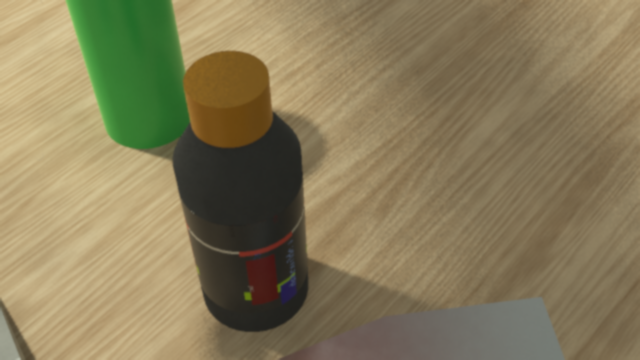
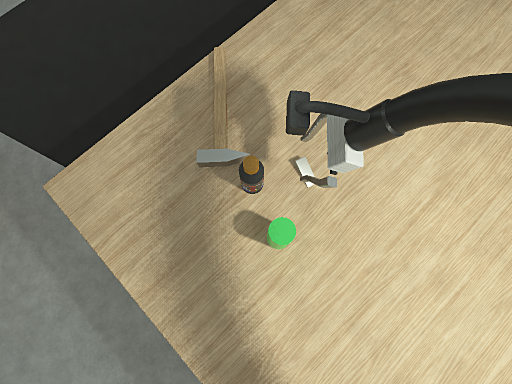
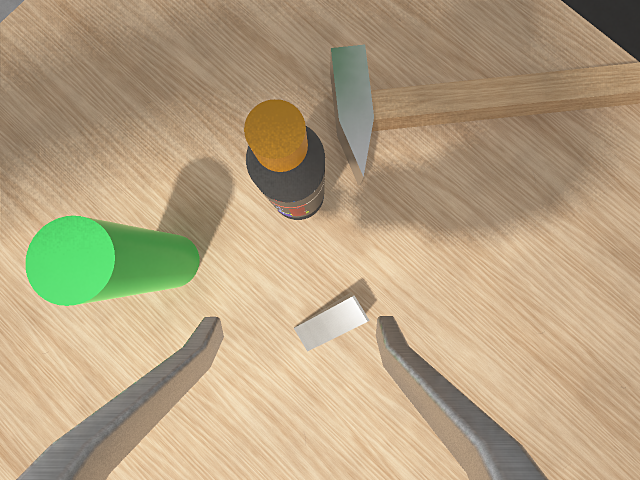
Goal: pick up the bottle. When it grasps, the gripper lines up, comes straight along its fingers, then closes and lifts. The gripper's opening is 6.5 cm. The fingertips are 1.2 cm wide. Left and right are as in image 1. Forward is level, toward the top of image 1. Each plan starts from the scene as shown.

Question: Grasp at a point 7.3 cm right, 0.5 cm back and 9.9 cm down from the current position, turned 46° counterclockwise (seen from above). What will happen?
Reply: A finger hits the hammer on the way in.

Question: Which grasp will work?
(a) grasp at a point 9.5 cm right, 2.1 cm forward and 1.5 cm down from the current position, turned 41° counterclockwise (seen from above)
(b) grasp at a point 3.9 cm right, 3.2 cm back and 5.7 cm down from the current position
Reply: (a)

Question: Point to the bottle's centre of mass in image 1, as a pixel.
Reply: [245, 210]

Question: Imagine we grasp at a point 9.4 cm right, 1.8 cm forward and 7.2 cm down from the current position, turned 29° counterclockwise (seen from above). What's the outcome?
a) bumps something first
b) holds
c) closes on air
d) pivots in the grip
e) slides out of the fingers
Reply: b

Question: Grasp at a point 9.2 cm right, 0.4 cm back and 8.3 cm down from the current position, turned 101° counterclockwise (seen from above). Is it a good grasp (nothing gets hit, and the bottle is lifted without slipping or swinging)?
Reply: No

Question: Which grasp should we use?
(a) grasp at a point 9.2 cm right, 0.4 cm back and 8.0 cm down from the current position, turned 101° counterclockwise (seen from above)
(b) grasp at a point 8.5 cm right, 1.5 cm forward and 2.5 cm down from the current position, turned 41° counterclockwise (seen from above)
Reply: (b)
